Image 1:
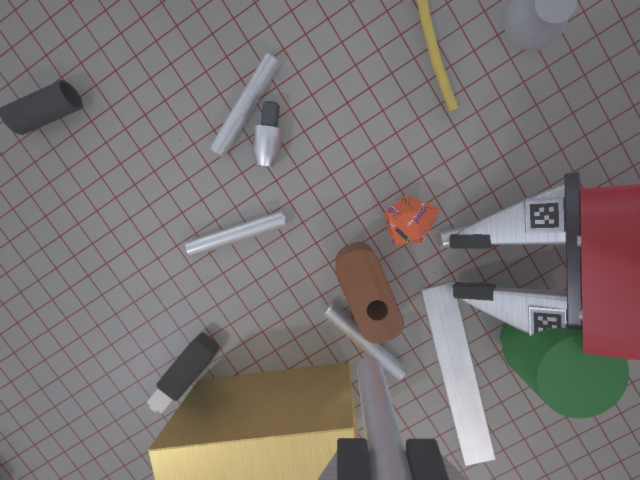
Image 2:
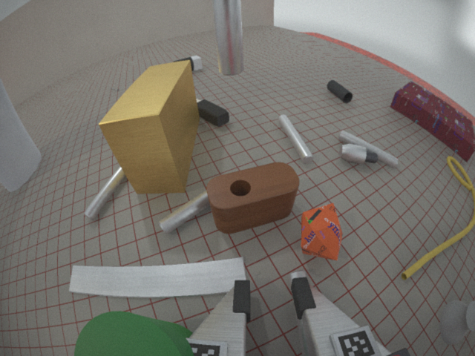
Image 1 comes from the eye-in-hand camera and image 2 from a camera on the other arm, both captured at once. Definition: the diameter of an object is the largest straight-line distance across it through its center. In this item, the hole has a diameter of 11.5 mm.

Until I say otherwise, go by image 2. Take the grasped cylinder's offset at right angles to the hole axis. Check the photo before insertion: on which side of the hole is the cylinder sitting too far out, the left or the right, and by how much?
The left, 1.1 mm
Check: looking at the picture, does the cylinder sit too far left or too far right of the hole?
Too far left
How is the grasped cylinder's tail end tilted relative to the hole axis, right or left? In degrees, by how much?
Left, 1°
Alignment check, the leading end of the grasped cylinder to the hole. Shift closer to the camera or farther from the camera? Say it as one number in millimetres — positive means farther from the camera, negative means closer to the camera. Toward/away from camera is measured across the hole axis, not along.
-9.8
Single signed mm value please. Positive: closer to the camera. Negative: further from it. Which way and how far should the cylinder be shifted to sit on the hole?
9.8
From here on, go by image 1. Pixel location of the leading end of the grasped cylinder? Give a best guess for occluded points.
(369, 367)
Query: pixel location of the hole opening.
(377, 310)
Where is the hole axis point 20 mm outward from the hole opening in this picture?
(381, 323)
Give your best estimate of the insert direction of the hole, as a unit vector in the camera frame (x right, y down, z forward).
[0.04, -0.14, 0.99]
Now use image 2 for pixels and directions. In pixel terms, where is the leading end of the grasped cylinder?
(231, 72)
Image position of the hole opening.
(240, 187)
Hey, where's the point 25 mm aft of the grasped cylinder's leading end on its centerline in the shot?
(227, 11)
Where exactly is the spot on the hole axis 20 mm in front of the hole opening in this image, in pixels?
(239, 161)
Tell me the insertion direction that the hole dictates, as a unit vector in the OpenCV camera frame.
[0.04, 0.66, 0.75]
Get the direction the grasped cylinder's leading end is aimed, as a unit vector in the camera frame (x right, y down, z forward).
[0.05, 0.66, 0.75]
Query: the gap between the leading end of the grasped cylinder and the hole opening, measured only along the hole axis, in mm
60.4 mm
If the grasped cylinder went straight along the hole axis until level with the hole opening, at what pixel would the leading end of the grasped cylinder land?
(237, 174)
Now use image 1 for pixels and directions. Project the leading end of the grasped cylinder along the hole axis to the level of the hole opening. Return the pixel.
(359, 314)
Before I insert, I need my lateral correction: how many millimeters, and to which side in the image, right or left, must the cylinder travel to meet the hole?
9.9 mm, right
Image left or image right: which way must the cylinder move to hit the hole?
Image right
